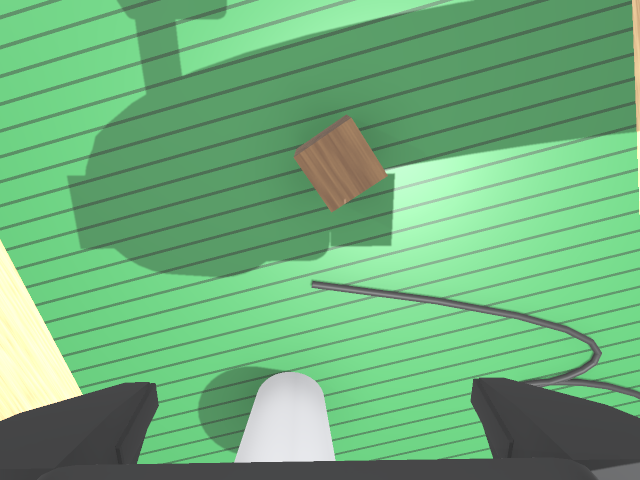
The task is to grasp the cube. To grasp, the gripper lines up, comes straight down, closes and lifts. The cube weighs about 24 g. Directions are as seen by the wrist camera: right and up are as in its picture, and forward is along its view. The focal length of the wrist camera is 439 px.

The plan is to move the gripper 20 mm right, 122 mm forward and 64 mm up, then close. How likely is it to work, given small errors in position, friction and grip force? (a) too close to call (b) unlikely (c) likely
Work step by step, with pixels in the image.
Open fingertips: (274, 202) and (432, 201)
Their height above the table: 14 mm
Way in: clear.
The fingers overlap it by 20 mm from their tips.
They meet a corner or a slope.
That's too steep for friction to hold.
Answer: b
